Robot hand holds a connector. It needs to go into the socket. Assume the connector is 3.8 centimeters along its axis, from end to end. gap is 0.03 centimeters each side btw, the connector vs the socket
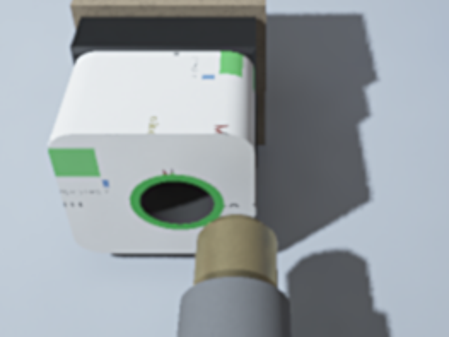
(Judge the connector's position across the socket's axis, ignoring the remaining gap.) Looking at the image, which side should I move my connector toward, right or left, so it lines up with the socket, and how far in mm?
Left, 13 mm
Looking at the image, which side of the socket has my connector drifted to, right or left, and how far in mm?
Right, 13 mm
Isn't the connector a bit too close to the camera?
Yes
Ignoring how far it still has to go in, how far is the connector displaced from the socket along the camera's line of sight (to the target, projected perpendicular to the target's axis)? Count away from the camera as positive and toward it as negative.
-6 mm
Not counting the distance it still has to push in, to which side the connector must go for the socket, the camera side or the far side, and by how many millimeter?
To the far side, 6 mm.
